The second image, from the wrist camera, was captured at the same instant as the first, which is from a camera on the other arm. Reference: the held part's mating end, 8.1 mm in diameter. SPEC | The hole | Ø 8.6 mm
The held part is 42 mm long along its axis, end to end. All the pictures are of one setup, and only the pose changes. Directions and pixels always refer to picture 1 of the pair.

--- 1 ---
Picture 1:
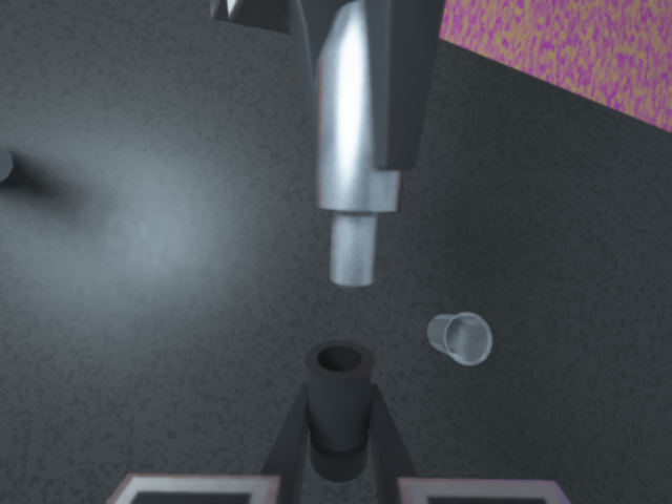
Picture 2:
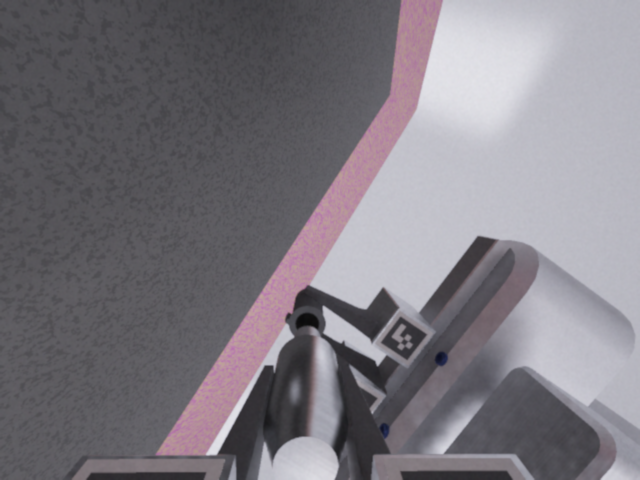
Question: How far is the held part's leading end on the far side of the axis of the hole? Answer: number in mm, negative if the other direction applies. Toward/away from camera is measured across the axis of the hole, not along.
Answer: 1.2

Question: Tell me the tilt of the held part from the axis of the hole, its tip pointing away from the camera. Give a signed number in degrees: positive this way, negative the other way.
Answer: 0

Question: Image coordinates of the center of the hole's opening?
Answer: x=339, y=358

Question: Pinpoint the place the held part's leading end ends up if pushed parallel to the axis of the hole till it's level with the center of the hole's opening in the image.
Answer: x=350, y=354

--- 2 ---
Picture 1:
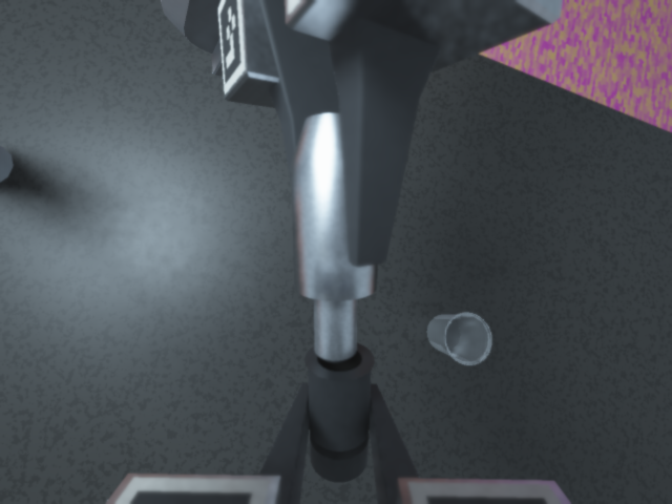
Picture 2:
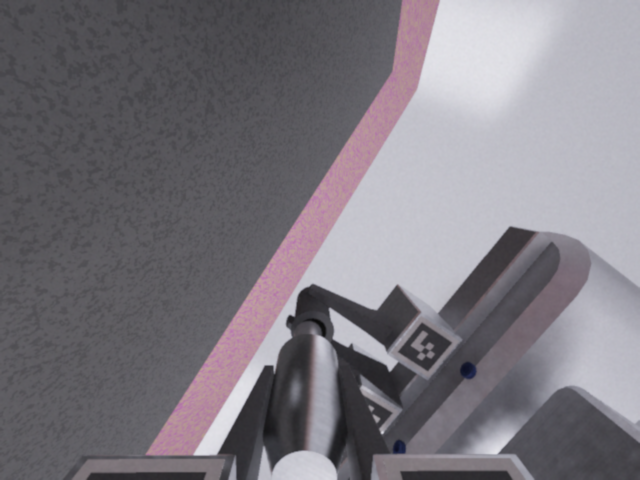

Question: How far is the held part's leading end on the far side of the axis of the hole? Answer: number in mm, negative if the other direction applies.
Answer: 1.1

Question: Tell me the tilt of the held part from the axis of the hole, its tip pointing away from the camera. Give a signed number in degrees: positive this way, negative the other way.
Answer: 0

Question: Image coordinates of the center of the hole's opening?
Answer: x=339, y=358

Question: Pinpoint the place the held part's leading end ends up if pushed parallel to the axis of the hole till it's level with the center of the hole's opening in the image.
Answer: x=335, y=354

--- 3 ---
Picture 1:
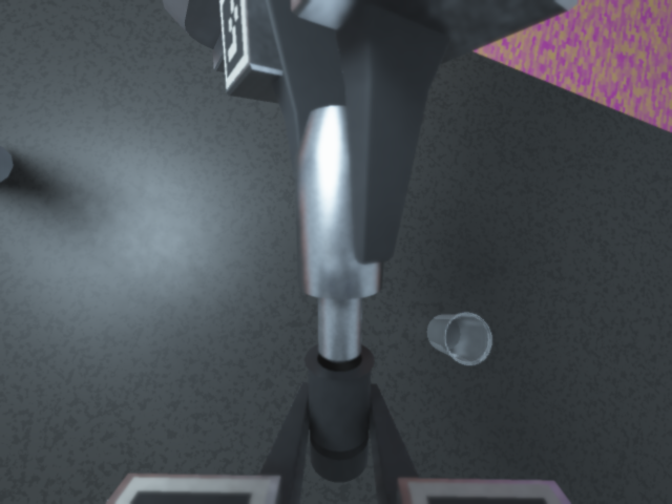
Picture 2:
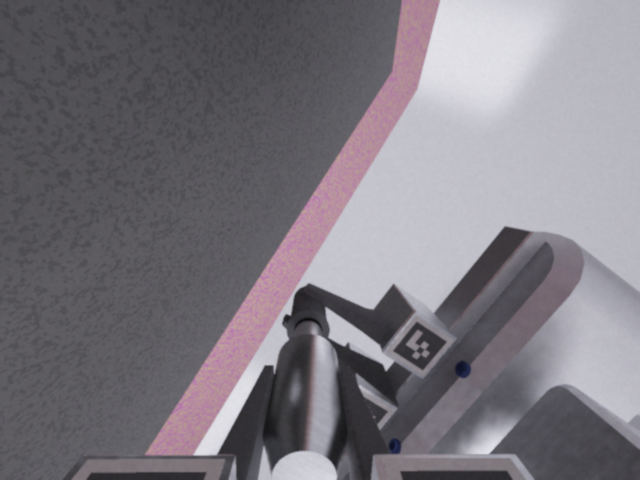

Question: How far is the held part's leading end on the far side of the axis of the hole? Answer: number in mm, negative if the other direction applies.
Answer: 0.0

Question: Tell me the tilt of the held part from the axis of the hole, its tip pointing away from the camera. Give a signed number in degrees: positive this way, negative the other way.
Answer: 0

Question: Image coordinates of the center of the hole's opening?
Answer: x=339, y=358

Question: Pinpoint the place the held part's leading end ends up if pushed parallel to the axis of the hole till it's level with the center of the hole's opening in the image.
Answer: x=339, y=358

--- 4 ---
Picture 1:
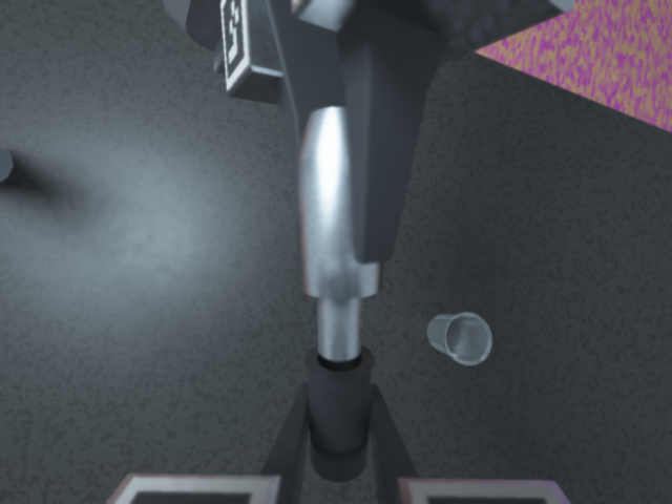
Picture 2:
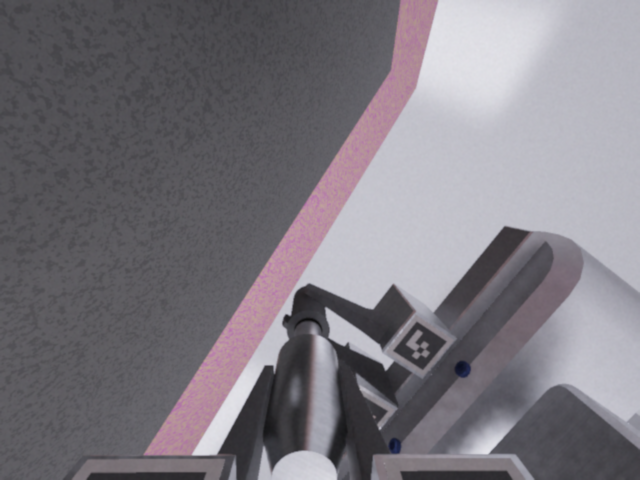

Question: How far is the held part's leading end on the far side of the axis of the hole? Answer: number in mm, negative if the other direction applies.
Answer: 0.1

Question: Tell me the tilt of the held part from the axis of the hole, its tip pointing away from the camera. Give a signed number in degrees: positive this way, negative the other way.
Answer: 0

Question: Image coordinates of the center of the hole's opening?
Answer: x=339, y=358

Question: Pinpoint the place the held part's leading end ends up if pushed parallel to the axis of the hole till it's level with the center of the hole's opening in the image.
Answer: x=339, y=357
